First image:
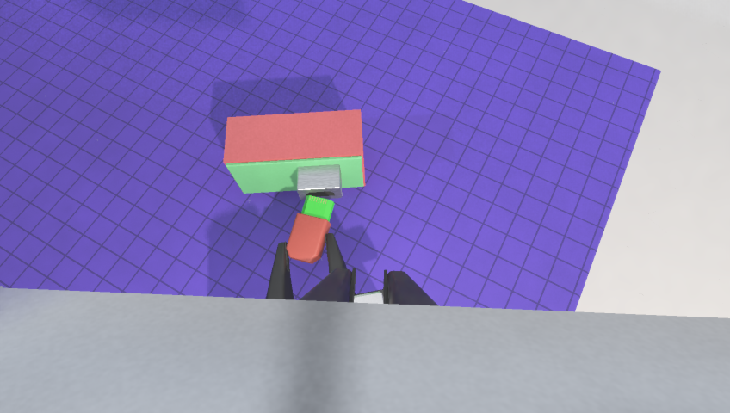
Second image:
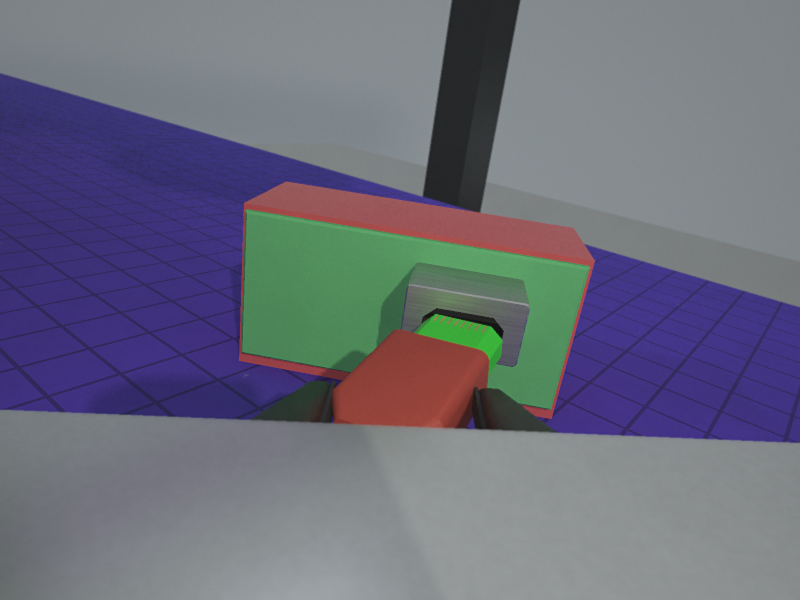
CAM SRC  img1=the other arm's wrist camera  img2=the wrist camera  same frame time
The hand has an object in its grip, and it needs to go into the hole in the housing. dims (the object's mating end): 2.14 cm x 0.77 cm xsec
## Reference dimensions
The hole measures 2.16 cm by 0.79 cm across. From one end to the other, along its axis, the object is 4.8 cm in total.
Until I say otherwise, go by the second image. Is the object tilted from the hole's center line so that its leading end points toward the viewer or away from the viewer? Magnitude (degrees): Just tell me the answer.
6 deg toward
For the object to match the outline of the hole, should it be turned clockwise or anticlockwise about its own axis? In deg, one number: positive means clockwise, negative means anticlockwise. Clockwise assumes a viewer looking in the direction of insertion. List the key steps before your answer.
Across its leading end, its midline runs from (424, 323) to (502, 342)
Matched to the hole, that would run from (424, 320) to (502, 346)
So it's rolled about 6° anticlockwise
Answer: +6
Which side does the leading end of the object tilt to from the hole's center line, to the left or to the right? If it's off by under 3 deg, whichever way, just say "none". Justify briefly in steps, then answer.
Leading end at (462, 332)
30 mm back along its center line: (412, 395)
If it were straight, that would be at (458, 391)
The difference has a component of 46.1 px to the left
At about 4.73 px/mm, that's 46.1 / 4.73 = 9.7 mm
Its tail end leans asin(9.7 / 30) = 19° that way, so its leading end points to the right
Answer: right
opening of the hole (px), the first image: (320, 194)
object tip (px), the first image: (320, 198)
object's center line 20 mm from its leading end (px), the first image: (312, 223)
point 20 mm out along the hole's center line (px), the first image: (320, 218)
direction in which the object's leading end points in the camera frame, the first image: [0.26, -0.93, 0.26]
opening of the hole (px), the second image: (462, 326)
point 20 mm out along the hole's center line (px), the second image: (459, 361)
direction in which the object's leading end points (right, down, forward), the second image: [0.45, -0.41, 0.80]
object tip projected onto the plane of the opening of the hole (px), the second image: (462, 326)
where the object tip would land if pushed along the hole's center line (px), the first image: (320, 194)
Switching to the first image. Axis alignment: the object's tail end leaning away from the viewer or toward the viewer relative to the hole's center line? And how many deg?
10 deg away
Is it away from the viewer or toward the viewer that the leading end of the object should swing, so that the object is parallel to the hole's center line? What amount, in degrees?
10 deg away
